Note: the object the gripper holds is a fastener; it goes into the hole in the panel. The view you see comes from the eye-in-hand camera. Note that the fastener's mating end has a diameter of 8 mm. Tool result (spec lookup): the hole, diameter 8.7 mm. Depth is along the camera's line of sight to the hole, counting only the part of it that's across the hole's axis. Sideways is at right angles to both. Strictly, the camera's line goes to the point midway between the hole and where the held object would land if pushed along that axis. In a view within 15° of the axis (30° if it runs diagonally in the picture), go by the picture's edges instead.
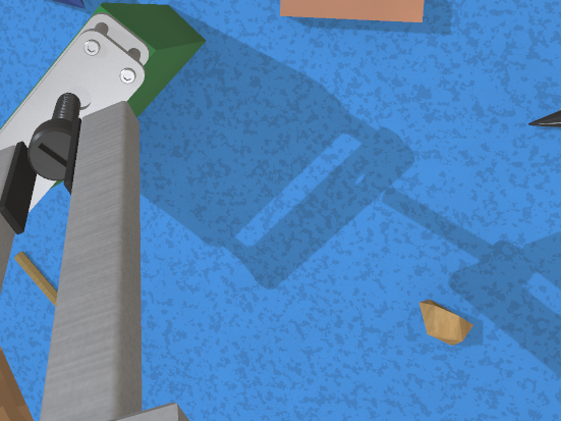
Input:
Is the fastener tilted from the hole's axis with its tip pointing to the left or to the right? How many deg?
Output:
left, 5°
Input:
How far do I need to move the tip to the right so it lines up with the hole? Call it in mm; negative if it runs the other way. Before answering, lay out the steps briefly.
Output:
Tip at [68, 103], hole at [78, 98]
Gap along the axis ≈ 9.2 mm
Pushed straight in, it lands at [73, 93]
Its miss has a component of 6.5 px to the left
Scale that way ≈ 2.95 px/mm
Offset = 6.5 / 2.95 = 2.2 mm
=> 2.2
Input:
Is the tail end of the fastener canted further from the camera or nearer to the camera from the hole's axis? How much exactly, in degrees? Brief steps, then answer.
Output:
Tip at [68, 103]
30 mm back along its center line: [59, 140]
If it were straight, that would be at [48, 145]
The difference has a component of 8.3 px nearer to the camera
At about 3.22 px/mm, that's 8.3 / 3.22 = 2.6 mm
Its tail end leans asin(2.6 / 30) = 5° that way, so its tip points further from the camera
=> nearer, 5°
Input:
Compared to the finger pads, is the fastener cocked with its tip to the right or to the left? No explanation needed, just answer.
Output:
left
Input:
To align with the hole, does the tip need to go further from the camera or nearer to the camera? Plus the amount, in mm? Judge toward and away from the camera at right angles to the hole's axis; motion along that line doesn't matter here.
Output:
further, 1.0 mm
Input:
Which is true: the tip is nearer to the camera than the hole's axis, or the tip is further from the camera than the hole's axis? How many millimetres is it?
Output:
nearer, 1.0 mm
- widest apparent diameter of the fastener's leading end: 24 px
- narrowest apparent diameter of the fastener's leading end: 22 px
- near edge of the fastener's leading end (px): [73, 93]
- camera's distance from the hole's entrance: 20.5 cm
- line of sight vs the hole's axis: 24°
